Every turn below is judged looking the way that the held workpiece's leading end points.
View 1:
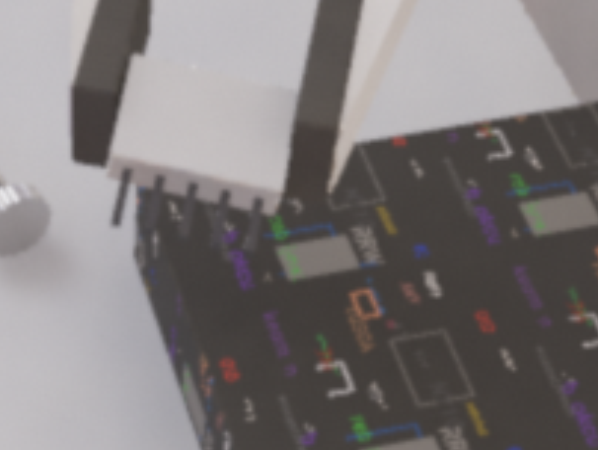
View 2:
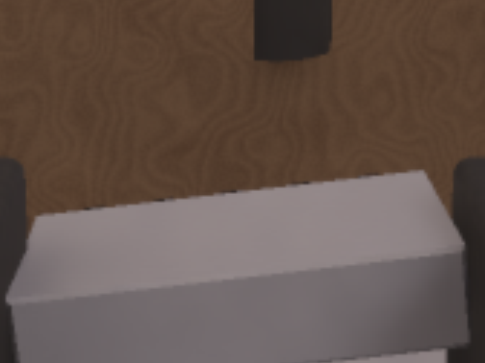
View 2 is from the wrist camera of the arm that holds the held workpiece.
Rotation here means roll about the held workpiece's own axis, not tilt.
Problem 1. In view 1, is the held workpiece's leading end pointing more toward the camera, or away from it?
Toward

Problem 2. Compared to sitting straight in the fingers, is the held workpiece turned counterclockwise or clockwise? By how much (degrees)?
7° counterclockwise

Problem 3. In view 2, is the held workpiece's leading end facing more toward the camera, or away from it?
Away

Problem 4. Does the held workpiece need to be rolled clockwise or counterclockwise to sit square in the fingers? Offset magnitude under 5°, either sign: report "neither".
Clockwise
